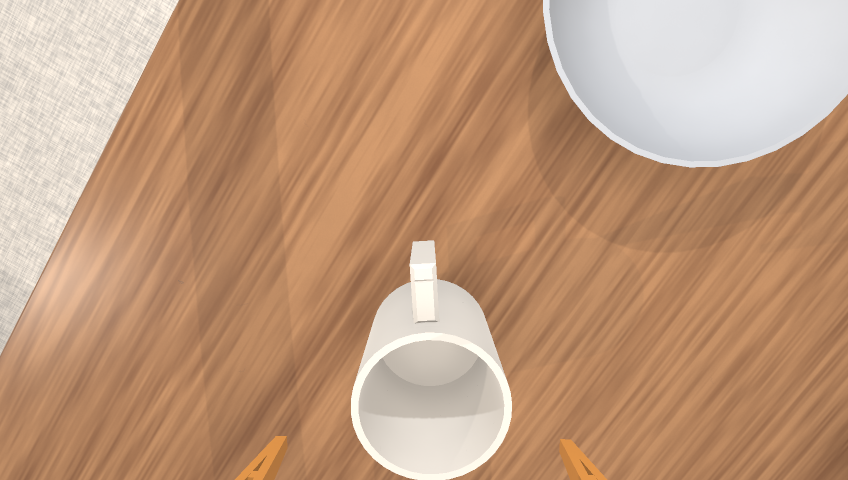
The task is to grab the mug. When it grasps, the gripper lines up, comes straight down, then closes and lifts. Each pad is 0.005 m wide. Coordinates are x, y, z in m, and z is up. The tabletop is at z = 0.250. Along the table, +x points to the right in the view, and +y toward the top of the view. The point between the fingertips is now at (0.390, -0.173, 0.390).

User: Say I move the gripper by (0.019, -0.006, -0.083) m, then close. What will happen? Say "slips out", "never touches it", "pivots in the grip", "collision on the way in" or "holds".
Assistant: collision on the way in
